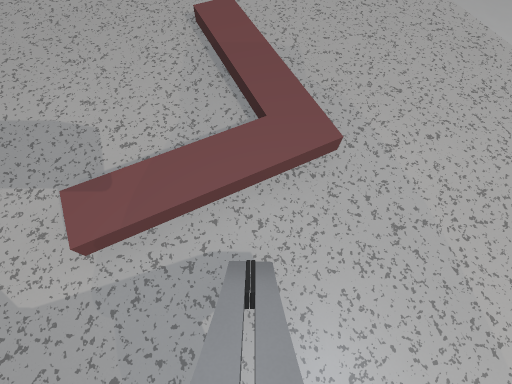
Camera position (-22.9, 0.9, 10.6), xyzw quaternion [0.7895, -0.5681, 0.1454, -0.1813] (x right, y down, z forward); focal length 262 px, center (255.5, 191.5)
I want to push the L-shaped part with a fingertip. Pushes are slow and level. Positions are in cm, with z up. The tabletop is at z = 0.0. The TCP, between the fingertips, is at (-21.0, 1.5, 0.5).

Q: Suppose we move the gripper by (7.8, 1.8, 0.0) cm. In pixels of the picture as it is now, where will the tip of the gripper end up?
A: (267, 109)

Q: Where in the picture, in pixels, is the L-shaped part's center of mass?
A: (230, 108)

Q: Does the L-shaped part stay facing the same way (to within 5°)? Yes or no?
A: No
